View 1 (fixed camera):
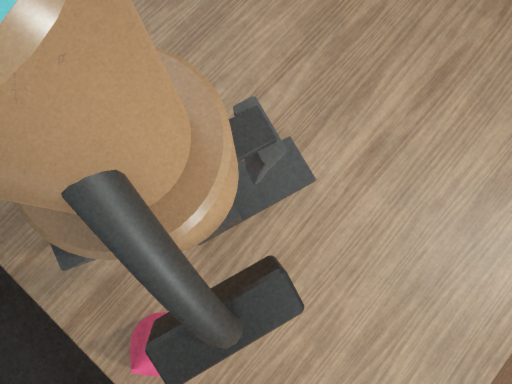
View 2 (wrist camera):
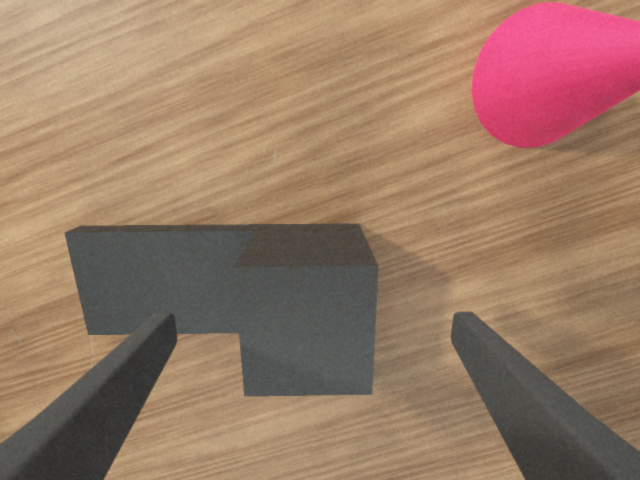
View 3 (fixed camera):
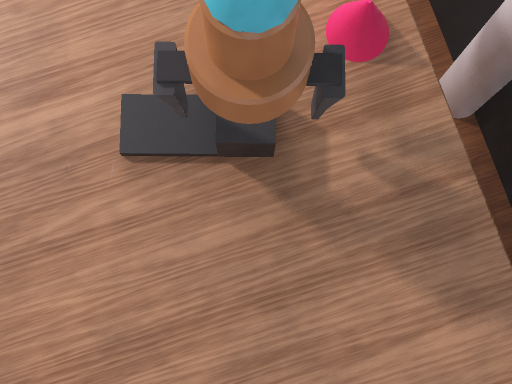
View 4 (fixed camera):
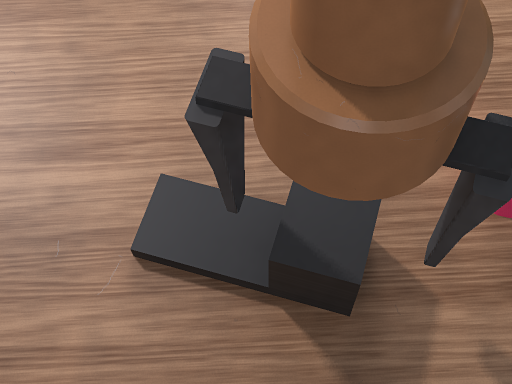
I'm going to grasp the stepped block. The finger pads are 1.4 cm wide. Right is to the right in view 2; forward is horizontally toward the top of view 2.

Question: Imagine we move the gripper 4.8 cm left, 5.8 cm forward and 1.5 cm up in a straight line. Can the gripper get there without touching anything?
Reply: Yes.
